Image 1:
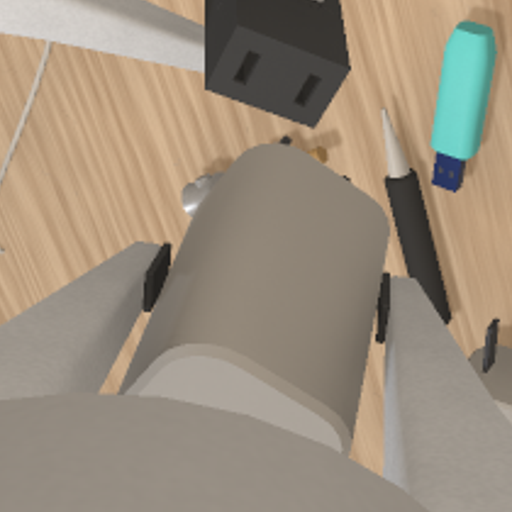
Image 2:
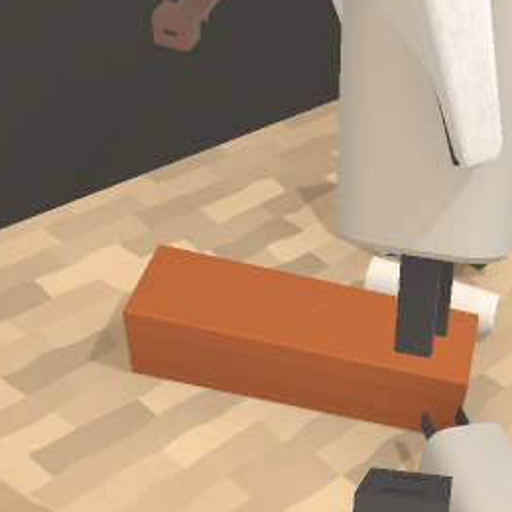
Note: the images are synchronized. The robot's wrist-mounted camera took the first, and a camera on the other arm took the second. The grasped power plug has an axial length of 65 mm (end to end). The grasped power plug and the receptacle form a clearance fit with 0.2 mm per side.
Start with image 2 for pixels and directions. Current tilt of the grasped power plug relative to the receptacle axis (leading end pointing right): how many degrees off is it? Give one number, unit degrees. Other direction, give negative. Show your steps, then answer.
Leading end at [421, 343]
30 mm back along its center line: [438, 154]
If it were straight, that would be at [439, 155]
The difference has a component of 1.6 px left
At about 6.27 px/mm, that's 1.6 / 6.27 = 0.3 mm
Its rear end leans asin(0.3 / 30) = 1° that way, so its leading end points right
Final answer: +1
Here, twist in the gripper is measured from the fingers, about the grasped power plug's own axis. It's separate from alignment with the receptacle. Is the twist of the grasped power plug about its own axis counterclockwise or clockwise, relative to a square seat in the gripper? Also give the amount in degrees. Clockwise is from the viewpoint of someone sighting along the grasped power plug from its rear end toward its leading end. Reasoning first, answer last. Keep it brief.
Across its leading end, its midline runs from [403, 340] to [439, 346]
Square in the fingers, that would run from [404, 343] to [438, 343]
So it's rolled about 29° clockwise
Final answer: 29° clockwise
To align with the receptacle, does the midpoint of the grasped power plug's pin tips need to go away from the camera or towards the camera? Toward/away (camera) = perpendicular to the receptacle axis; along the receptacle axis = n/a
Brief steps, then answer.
Image 2: leading end at [421, 343], receptacle at [407, 484]
Image 1: leading end at [308, 167], receptacle at [277, 79]
Let g be the gap along the axis, d the offset away from image 2's camera, and s the offset to the right in image 2
s ≈ 0.1 mm
In image 2 it looks 24.5 mm out along the axis: 0.98 g + 0.2 d = 24.5
In image 1 it looks 4.3 mm across the axis (right is positive): 0.9 d - 0.43 s = 4.3
Solving: g = 24.0 mm, d = 4.8 mm
Final answer: Towards
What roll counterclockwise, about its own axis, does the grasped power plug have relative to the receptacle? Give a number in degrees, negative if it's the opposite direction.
-8
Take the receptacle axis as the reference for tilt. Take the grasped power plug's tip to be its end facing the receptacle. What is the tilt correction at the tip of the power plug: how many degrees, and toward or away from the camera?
15° toward the camera
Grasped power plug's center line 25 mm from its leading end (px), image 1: [282, 254]
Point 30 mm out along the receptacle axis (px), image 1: [285, 182]
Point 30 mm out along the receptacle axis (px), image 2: [424, 308]
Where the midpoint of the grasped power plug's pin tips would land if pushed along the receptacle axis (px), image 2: [408, 478]
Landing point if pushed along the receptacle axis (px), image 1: [300, 87]
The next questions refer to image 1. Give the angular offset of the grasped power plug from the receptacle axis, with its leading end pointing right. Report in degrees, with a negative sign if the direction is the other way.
+13
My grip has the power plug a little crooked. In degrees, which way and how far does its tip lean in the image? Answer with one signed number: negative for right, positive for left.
-13°
